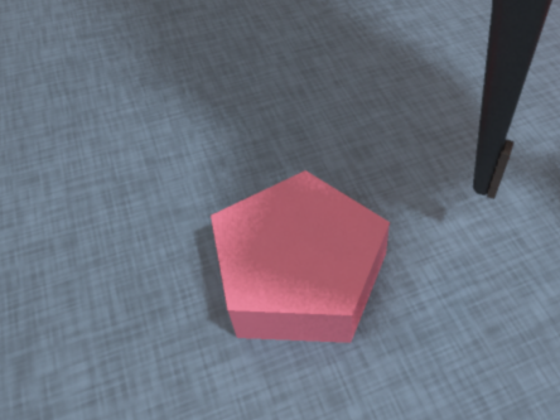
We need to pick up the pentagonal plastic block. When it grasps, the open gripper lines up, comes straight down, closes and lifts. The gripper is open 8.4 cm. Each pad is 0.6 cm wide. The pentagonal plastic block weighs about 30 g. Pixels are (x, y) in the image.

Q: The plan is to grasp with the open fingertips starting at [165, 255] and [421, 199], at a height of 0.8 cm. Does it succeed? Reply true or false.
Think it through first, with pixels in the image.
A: Way in: clear.
The fingers overlap it by 0.9 cm from their tips.
Width at the pads: 4.2 cm
Once gripped, the pads press on it about 20° from head-on.
Weight: about 30 g
Center of mass: [299, 258], 1.3 cm horizontally from the middle of where it's gripped
The pads can hold that.
Answer: true
